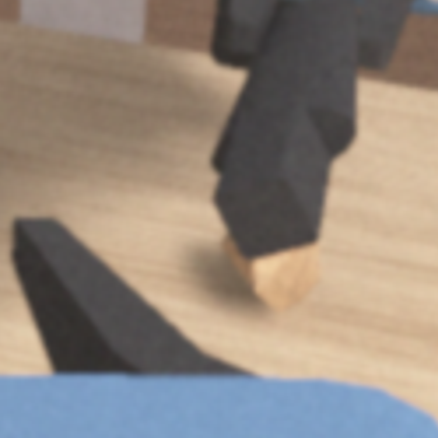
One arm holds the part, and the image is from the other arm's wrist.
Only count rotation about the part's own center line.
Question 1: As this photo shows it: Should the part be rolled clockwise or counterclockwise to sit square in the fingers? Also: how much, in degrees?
clockwise, 29.7°
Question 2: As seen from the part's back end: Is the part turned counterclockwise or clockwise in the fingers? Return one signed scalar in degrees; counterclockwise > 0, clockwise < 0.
-29.7
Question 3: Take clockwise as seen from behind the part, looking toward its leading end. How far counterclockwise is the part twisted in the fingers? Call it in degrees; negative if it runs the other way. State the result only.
-29.7
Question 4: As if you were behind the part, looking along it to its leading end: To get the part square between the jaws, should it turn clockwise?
no
